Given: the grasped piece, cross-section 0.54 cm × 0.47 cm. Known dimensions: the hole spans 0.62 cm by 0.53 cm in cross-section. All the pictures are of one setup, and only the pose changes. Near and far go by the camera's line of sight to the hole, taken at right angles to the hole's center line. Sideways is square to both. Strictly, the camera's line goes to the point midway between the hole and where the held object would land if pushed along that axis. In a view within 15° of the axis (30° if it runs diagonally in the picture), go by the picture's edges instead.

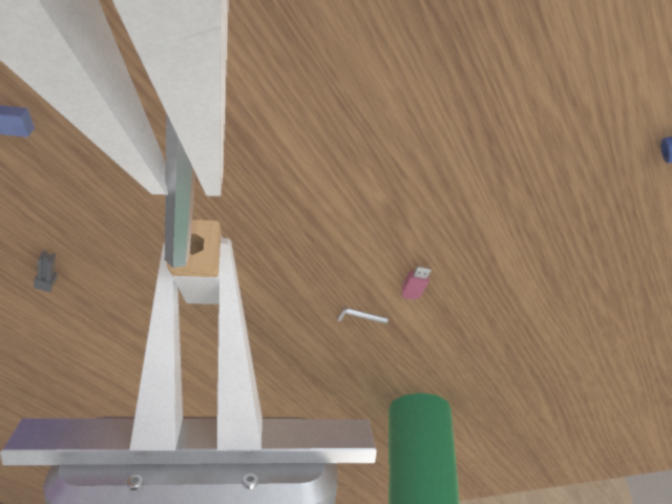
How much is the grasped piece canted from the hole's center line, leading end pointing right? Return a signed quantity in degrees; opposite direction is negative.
-13

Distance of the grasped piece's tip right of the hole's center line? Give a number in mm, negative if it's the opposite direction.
-5

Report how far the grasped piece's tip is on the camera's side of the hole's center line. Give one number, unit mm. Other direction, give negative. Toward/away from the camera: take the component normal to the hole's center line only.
9

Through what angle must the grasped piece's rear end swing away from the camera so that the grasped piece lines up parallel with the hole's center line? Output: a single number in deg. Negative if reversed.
-12

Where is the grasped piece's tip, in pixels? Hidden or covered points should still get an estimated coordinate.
(177,259)

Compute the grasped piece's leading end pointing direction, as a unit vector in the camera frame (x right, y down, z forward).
[-0.25, 0.56, 0.79]

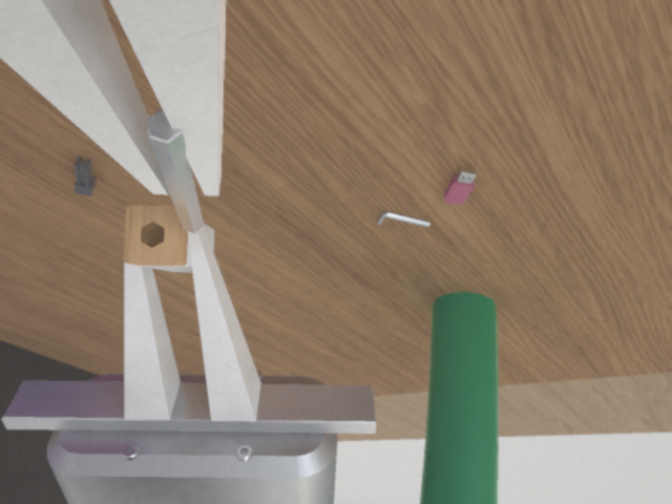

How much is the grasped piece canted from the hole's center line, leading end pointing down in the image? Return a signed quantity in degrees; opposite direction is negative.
11

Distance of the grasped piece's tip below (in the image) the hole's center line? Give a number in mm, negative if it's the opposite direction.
-6

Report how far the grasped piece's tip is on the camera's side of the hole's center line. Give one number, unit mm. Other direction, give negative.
7

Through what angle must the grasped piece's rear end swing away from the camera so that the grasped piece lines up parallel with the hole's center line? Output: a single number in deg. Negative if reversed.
4

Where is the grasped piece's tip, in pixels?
(192,222)

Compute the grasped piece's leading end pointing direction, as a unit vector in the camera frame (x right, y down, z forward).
[-0.17, 0.22, 0.96]

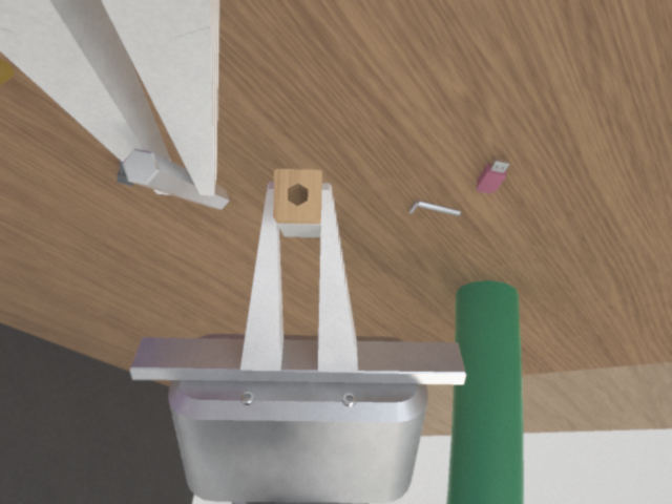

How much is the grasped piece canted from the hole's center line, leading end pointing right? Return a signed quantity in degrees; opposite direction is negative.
2

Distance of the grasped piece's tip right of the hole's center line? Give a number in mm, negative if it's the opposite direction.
-18

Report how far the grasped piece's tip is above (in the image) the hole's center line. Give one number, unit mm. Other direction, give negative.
-4

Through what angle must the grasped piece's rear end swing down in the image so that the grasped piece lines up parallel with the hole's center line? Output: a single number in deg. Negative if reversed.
-5

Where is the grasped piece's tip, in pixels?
(218,198)

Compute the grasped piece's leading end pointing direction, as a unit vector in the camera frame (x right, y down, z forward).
[0.00, -0.01, 1.00]

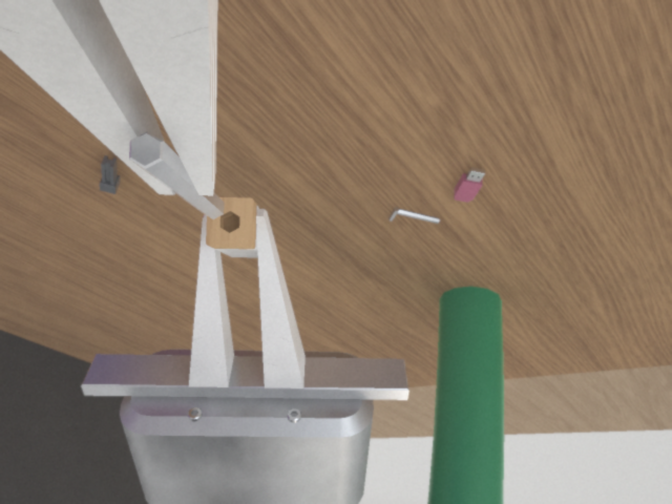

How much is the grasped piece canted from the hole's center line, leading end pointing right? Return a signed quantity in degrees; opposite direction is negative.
0

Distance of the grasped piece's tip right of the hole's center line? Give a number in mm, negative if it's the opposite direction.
0

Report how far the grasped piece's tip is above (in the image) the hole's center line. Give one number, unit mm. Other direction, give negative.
0

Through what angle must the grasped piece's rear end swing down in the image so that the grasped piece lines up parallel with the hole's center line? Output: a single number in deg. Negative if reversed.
0

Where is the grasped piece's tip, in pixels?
(214,208)

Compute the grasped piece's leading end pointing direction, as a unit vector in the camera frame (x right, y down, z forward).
[-0.03, 0.08, 1.00]

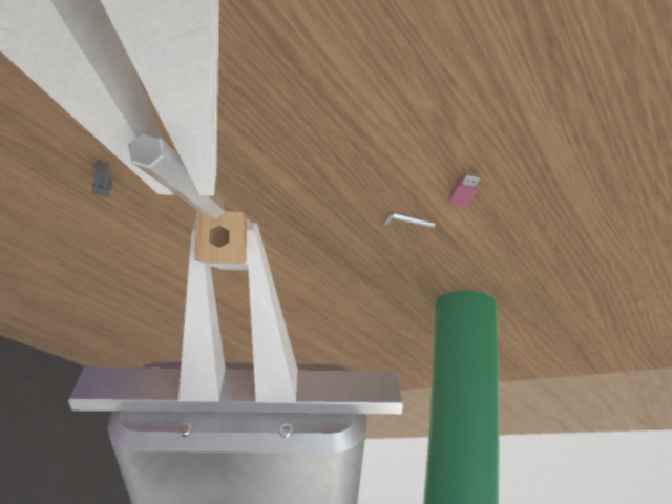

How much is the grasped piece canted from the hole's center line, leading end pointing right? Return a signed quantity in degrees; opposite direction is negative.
0

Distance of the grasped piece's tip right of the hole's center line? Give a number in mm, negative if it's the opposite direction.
2

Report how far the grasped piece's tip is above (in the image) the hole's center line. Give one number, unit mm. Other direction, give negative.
4

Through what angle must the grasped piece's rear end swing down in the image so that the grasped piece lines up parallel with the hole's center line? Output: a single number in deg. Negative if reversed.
0

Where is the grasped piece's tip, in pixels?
(214,208)

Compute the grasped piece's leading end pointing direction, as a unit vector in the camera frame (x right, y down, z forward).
[-0.03, 0.08, 1.00]

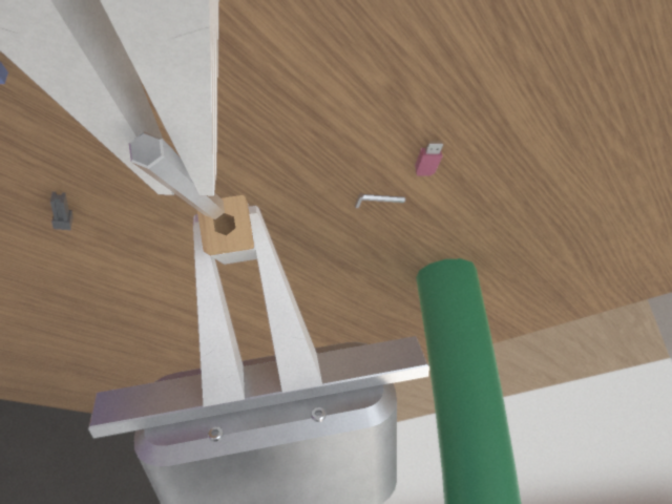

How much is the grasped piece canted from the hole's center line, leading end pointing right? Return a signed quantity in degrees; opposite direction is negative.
3

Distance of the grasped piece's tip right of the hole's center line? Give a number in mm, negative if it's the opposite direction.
-1

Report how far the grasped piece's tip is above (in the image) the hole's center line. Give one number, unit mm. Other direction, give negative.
2

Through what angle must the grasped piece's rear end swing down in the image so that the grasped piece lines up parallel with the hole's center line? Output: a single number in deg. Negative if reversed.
0

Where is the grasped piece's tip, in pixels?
(214,208)

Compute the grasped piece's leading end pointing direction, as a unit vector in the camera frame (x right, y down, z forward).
[-0.03, 0.08, 1.00]

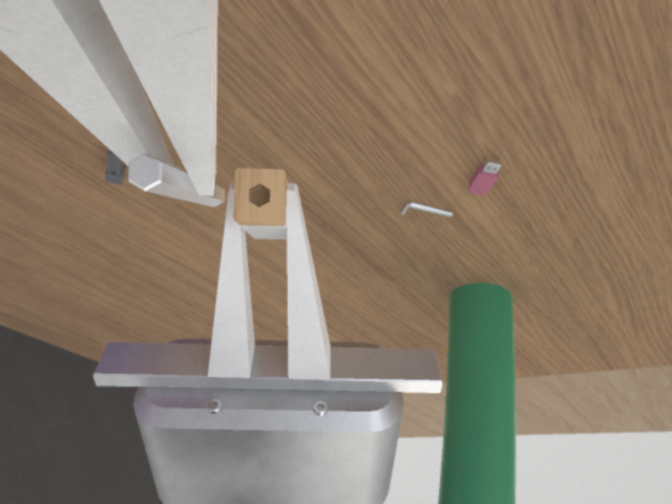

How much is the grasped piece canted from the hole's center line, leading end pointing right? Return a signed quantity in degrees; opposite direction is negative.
0

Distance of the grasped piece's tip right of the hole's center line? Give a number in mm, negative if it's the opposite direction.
-9

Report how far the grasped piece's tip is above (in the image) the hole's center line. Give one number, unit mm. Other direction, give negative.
-2

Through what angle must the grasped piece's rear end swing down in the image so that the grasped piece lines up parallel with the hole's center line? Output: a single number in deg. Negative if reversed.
-7

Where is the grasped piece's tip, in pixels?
(214,195)

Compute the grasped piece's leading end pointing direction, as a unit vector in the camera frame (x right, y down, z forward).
[-0.02, -0.04, 1.00]
